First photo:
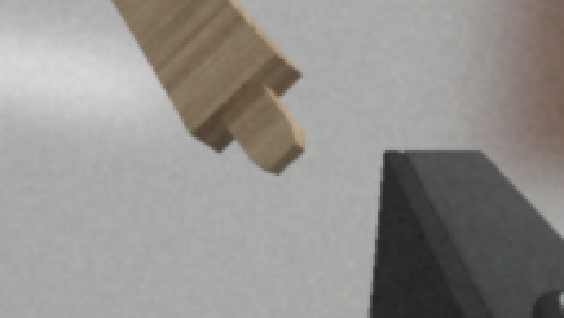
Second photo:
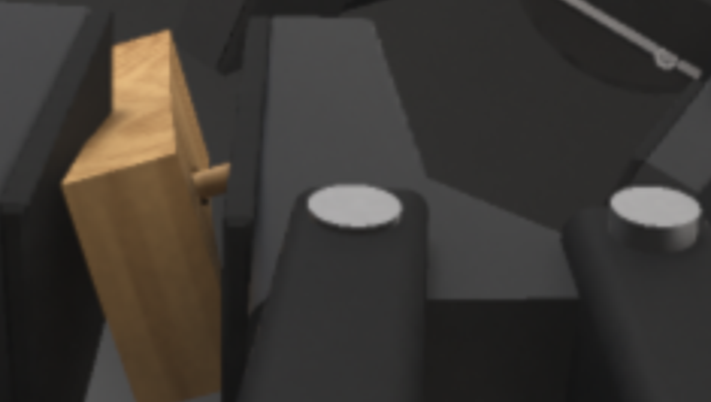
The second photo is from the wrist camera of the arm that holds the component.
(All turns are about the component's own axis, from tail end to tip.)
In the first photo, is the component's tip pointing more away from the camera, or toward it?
toward

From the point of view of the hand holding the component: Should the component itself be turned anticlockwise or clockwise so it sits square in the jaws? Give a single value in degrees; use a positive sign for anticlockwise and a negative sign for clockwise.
-18.2

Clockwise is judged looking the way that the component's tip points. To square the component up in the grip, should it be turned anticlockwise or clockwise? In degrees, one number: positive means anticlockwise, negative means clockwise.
-18.2
